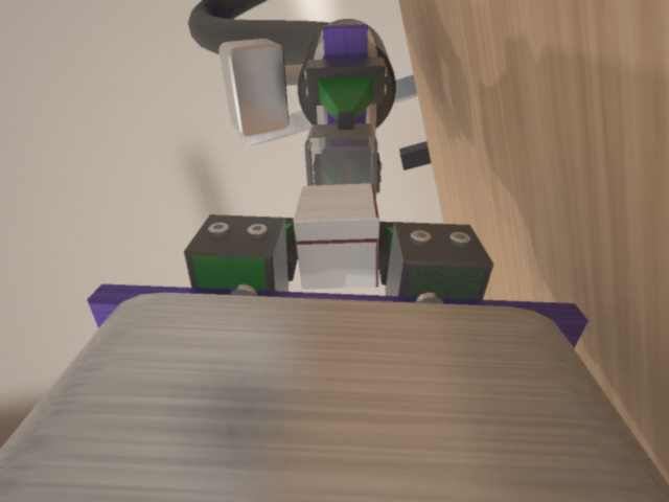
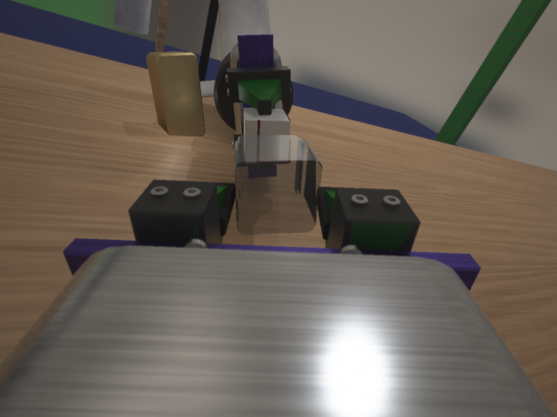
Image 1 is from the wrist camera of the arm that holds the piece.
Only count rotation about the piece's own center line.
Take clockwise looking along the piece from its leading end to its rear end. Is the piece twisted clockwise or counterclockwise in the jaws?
clockwise
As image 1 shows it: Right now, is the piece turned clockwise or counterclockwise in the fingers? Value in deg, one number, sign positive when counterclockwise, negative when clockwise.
+5
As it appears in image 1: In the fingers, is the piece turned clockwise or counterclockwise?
counterclockwise
